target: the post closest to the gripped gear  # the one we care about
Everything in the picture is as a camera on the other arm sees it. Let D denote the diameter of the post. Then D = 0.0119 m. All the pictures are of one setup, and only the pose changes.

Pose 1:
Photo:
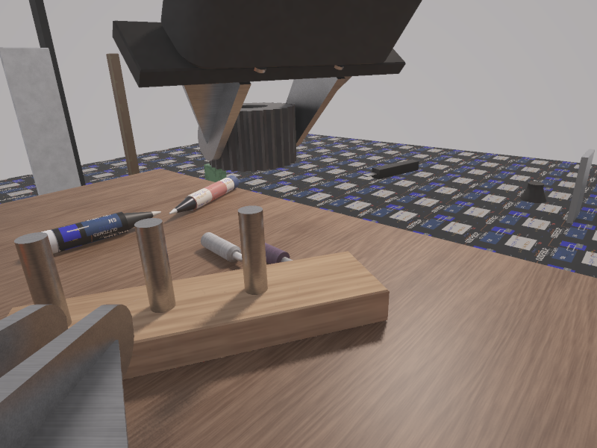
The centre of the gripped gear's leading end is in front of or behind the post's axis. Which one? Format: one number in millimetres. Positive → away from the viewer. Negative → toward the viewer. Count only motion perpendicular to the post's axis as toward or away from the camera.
-4.6
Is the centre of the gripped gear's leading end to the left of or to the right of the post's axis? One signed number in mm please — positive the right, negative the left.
3.1
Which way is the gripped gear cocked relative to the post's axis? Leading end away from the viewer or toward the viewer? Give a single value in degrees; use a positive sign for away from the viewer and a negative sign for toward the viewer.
0
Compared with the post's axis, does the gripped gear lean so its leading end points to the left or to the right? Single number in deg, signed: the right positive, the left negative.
0
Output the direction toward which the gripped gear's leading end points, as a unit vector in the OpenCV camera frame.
[0.03, 0.93, 0.37]

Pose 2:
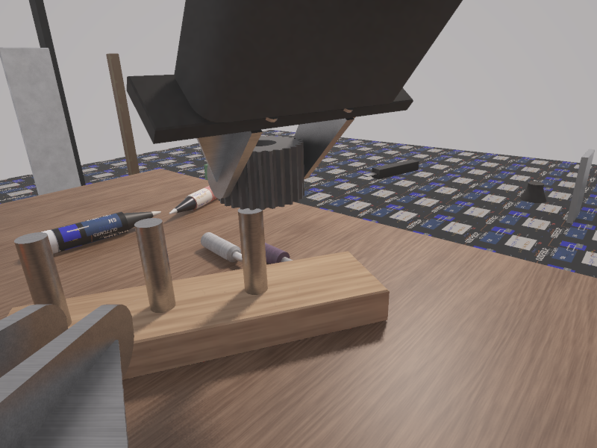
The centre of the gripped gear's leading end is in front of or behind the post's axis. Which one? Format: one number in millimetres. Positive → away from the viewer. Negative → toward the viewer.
-9.4
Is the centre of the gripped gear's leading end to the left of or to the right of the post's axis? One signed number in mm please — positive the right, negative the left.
5.7
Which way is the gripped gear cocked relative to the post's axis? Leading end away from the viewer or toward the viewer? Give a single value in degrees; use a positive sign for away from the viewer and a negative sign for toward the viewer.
0
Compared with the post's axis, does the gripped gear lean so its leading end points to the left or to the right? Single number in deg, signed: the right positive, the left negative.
0
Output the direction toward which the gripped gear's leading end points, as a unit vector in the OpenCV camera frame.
[0.03, 0.93, 0.37]

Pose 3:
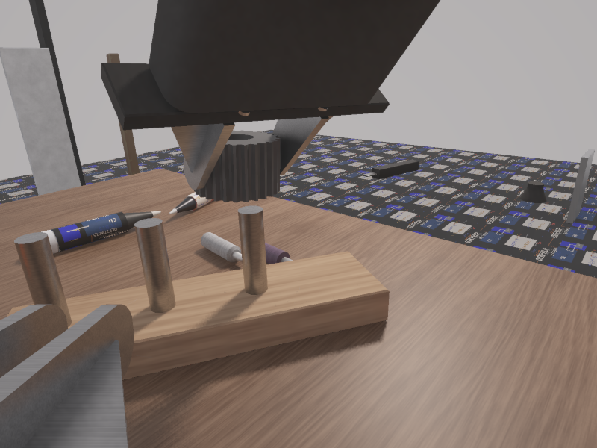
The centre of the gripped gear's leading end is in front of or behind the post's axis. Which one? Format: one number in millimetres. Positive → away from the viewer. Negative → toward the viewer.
-4.3
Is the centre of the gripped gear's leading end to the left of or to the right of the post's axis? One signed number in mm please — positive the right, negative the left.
-5.0
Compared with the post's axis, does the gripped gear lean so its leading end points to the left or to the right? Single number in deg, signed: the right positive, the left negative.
-3
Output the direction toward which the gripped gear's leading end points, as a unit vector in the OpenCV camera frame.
[-0.03, 0.93, 0.37]

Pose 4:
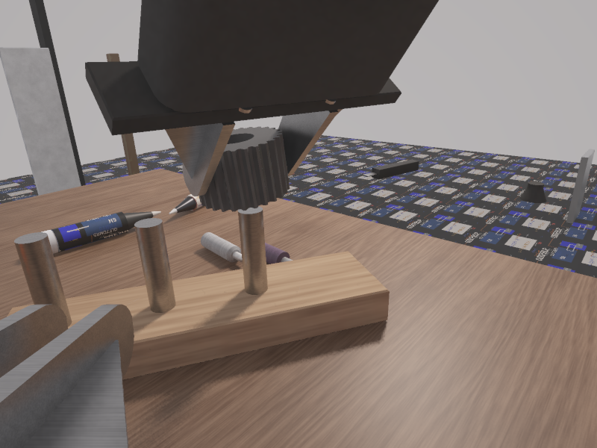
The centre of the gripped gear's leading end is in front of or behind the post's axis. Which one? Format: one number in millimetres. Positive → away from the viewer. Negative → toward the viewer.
-15.9
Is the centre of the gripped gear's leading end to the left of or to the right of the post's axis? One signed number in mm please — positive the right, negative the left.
-1.6
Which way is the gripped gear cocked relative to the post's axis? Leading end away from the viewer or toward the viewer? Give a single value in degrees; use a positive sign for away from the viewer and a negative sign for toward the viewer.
4
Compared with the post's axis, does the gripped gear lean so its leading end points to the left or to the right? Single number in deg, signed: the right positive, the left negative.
6
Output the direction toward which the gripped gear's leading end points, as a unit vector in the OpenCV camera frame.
[0.12, 0.89, 0.44]

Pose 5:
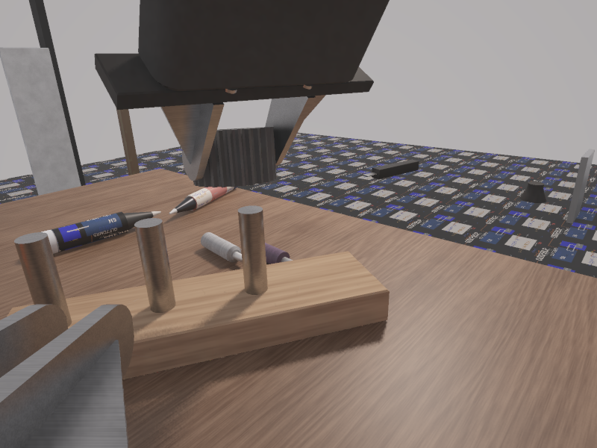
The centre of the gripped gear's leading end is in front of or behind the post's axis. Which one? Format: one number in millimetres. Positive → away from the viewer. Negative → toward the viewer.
2.4
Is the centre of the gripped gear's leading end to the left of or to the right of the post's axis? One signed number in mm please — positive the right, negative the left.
-5.7
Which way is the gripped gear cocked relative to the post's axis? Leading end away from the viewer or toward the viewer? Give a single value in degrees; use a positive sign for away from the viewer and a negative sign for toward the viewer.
-7
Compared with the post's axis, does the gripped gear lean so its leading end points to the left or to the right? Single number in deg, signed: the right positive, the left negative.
0
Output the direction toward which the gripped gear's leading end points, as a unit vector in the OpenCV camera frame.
[0.05, 0.97, 0.25]

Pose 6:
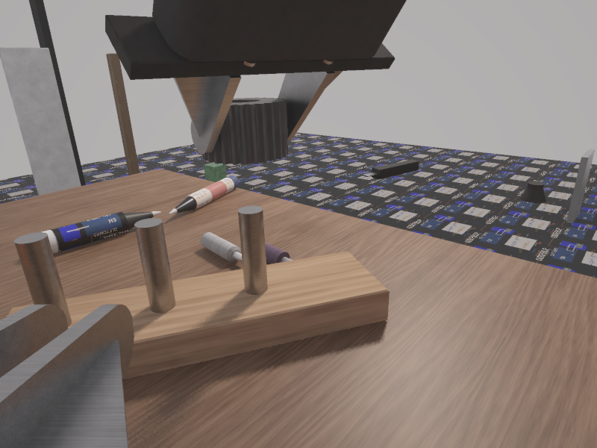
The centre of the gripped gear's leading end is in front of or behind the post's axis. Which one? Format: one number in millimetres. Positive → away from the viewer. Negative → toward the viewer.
0.0
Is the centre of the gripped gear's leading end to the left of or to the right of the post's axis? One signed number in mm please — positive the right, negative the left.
0.0
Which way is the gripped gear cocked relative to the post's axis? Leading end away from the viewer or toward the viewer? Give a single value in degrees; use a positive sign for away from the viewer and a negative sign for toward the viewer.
0
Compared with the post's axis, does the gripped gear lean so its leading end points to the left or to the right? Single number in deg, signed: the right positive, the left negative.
0
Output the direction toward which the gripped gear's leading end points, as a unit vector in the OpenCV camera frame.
[0.03, 0.93, 0.37]
